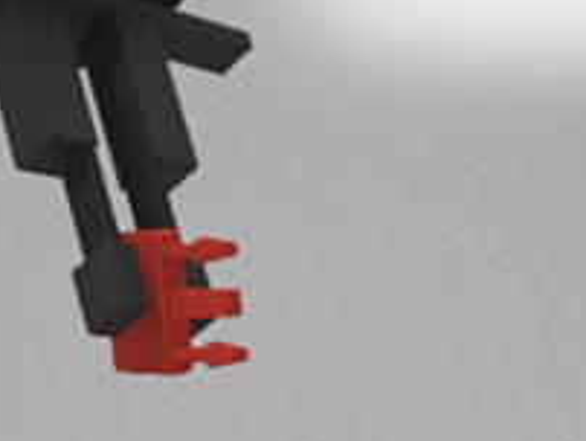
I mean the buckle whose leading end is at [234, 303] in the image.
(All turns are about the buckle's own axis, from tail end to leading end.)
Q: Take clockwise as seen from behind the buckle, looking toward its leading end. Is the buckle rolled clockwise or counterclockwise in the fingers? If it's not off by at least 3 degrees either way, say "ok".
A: clockwise
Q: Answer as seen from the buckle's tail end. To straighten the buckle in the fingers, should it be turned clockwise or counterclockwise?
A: counterclockwise
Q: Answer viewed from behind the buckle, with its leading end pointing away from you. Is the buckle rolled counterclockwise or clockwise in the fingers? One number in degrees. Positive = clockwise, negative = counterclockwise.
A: 14
